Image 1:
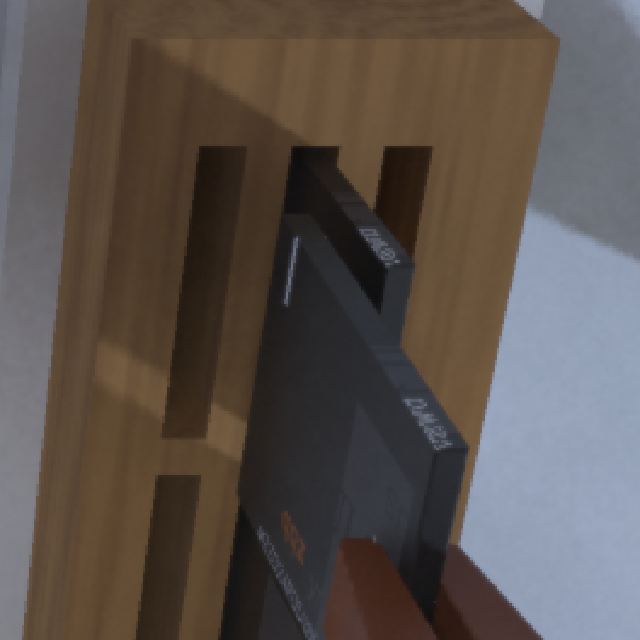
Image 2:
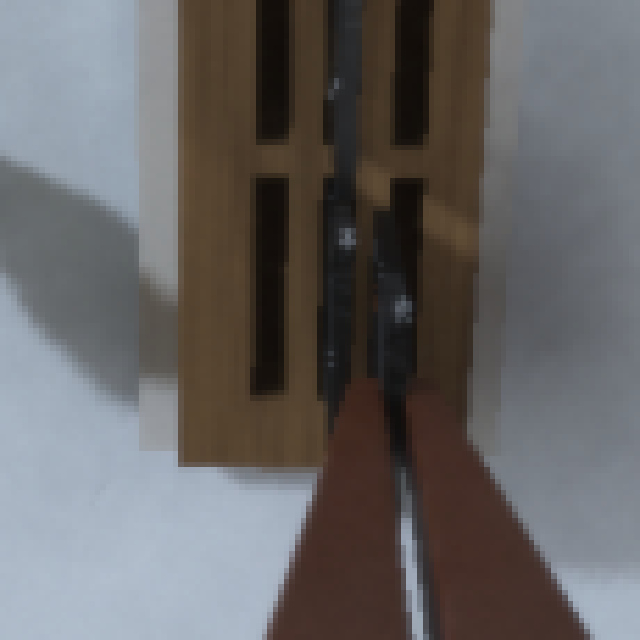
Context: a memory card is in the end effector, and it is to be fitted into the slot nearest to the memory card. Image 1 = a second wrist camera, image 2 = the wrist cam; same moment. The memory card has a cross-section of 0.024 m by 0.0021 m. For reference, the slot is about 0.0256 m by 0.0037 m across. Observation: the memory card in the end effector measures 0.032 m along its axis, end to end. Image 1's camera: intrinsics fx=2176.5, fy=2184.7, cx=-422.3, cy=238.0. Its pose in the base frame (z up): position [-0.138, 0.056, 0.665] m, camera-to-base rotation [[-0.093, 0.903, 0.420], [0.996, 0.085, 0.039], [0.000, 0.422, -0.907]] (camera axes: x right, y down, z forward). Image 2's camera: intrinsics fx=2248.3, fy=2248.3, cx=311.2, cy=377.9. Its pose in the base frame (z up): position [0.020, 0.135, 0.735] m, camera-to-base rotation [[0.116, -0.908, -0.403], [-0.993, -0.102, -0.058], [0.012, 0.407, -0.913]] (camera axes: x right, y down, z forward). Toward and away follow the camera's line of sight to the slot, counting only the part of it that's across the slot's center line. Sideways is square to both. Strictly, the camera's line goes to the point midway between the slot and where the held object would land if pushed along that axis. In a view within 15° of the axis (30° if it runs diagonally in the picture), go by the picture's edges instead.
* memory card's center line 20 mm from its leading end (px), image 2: (387, 393)
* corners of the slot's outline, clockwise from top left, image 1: (199, 145), (247, 145), (206, 438), (161, 438)
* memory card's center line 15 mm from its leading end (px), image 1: (333, 465)
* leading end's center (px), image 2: (379, 318)
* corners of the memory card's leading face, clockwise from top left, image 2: (373, 207), (393, 207), (385, 425), (365, 425)
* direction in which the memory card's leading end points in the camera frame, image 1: [0.00, -0.45, 0.89]
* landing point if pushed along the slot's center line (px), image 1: (238, 303)
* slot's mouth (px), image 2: (402, 291)
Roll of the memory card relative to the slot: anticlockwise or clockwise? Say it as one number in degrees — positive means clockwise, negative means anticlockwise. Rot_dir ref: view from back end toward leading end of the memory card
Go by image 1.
0
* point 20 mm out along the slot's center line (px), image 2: (412, 367)
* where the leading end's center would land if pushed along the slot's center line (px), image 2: (376, 286)
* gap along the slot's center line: 9.0 mm
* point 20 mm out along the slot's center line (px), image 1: (277, 424)
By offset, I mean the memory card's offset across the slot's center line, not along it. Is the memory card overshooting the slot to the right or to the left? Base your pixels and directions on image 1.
right
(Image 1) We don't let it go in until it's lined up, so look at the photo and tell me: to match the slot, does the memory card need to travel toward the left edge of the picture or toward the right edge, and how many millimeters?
Toward the left edge, 2.1 mm
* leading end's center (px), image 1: (271, 356)
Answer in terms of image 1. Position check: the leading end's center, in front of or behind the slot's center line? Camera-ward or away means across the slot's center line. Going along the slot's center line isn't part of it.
behind
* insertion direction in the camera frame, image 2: [-0.01, -0.41, 0.91]
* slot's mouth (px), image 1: (203, 296)
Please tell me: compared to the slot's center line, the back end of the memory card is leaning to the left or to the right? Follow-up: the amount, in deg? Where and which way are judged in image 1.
1° left
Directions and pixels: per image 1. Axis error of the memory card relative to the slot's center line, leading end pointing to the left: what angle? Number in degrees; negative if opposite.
-1
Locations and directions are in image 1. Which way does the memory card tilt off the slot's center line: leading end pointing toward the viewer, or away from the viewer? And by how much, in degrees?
1° toward
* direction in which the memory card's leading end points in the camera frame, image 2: [-0.01, -0.38, 0.92]
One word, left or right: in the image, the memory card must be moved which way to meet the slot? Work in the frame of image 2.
right
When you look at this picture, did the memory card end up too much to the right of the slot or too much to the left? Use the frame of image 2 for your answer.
left
